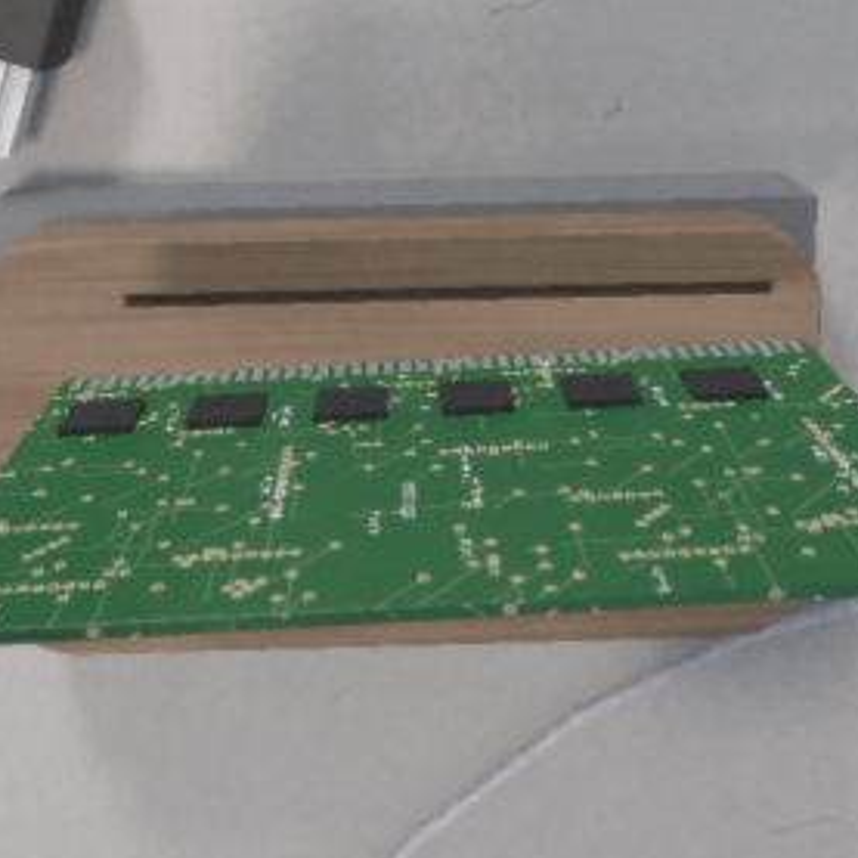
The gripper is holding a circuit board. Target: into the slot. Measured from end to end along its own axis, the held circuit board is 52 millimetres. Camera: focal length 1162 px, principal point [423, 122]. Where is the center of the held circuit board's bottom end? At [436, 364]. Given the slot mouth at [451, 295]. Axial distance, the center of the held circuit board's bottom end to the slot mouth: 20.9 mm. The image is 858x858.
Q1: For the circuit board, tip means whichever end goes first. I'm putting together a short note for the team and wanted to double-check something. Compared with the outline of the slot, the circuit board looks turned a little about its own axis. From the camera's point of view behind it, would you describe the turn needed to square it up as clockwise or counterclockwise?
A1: Clockwise
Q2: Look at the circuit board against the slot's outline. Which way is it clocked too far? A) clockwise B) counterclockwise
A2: B
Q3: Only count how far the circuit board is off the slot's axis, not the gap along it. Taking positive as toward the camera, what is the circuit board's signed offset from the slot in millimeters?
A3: -2 mm
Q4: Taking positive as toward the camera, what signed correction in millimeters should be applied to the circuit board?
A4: +2 mm
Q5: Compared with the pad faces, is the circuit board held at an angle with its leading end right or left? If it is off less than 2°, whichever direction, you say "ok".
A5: ok
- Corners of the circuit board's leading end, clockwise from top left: [84, 377], [785, 339], [785, 352], [85, 389]
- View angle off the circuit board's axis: 22°
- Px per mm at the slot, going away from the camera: 6.8
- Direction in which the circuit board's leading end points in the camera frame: [-0.02, -0.17, 0.98]
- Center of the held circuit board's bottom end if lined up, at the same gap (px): [458, 348]
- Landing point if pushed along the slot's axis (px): [431, 309]
